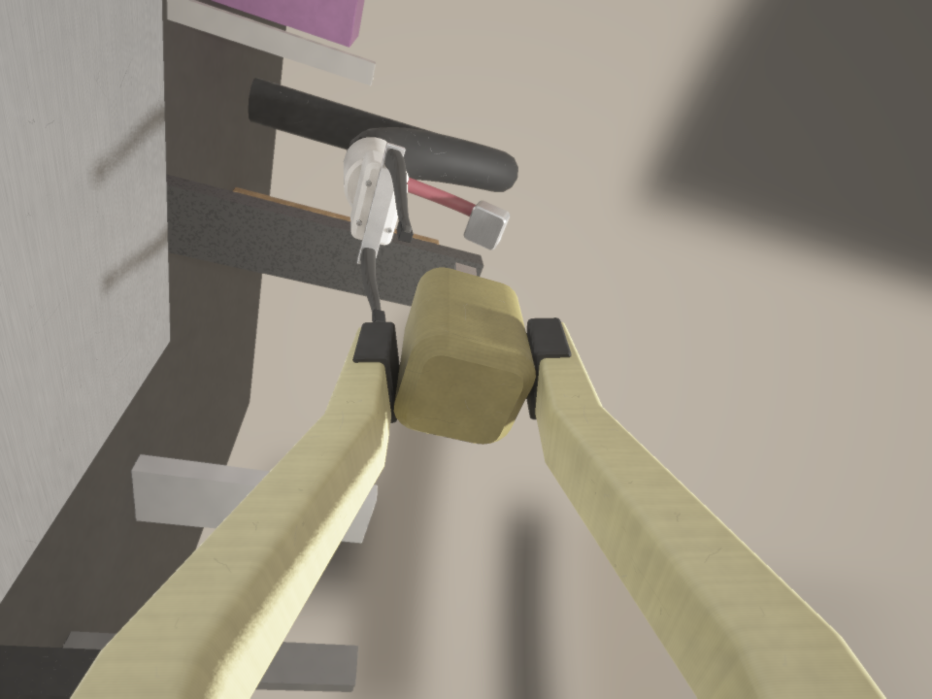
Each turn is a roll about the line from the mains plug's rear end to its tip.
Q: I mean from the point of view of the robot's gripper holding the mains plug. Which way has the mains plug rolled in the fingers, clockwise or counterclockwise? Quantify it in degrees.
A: 19 degrees clockwise

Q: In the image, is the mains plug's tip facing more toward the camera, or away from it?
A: Away

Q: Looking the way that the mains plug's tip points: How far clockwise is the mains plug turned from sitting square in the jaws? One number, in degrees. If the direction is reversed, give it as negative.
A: 19
